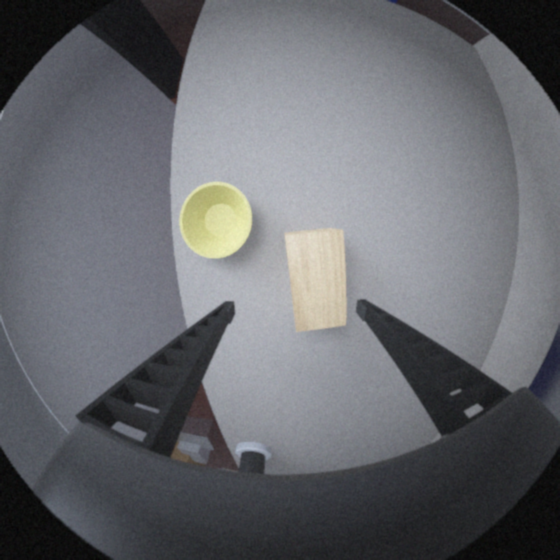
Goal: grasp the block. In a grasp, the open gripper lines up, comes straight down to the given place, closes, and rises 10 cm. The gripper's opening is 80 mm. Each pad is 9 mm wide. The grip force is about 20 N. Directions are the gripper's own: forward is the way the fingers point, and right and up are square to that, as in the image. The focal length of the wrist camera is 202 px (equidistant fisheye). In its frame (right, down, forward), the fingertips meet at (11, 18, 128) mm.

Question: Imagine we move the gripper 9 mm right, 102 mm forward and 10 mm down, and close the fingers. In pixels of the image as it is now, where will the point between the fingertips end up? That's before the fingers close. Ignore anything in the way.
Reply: (297, 278)

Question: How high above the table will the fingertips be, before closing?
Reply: 28 mm

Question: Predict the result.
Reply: A finger hits the block on the way in.
